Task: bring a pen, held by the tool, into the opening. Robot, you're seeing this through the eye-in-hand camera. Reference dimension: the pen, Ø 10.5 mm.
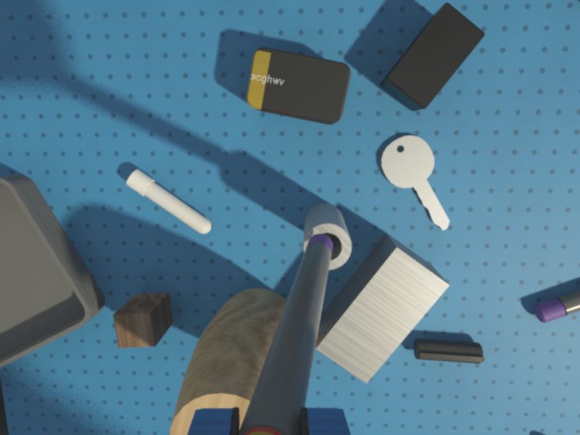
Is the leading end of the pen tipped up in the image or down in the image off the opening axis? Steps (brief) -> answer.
Leading end at (320, 244)
50 mm back along its center line: (307, 292)
If it were straight, that would be at (322, 284)
The difference has a component of 8.6 px down in the image
At about 3.05 px/mm, that's 8.6 / 3.05 = 2.8 mm
Its tail end leans asin(2.8 / 50) = 3° that way, so its leading end points up in the image
=> up
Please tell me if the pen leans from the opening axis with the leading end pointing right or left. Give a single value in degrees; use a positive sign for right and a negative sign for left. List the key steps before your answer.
Leading end at (320, 244)
50 mm back along its center line: (307, 292)
If it were straight, that would be at (322, 284)
The difference has a component of 15.1 px left
At about 3.22 px/mm, that's 15.1 / 3.22 = 4.7 mm
Its tail end leans asin(4.7 / 50) = 5° that way, so its leading end points right
=> +5
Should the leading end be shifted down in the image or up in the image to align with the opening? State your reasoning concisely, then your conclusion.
Leading end at (320, 244), opening at (327, 247)
Gap along the axis ≈ 7.8 mm
Pushed straight in, it lands at (320, 240)
Its miss has a component of 6.5 px up in the image
Scale that way ≈ 2.2 px/mm
Offset = 6.5 / 2.2 = 3.0 mm
=> down
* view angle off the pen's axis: 18 degrees
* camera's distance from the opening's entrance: 19.2 cm
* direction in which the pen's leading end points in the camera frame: [0.15, -0.24, 0.96]
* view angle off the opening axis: 15 degrees
